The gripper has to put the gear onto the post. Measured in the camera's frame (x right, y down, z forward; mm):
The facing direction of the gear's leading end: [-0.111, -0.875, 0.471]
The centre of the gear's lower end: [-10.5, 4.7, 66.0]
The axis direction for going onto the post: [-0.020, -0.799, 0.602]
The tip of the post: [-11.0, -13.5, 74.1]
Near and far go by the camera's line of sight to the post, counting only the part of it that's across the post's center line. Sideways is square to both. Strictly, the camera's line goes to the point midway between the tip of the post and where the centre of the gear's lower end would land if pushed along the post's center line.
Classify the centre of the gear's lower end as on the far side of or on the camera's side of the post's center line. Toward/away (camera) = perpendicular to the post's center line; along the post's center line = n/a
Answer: far side

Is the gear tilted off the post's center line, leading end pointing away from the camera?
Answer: no

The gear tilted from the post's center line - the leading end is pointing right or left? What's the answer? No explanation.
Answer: left

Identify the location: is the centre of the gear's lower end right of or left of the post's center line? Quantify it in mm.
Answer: right, 0.9 mm
